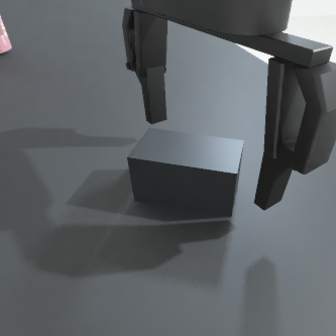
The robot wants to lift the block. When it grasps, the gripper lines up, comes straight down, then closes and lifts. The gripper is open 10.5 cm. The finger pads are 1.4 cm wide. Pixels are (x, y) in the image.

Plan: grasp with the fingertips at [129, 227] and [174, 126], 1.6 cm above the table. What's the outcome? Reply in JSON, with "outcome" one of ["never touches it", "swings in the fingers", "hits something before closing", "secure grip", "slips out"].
{"outcome": "secure grip"}
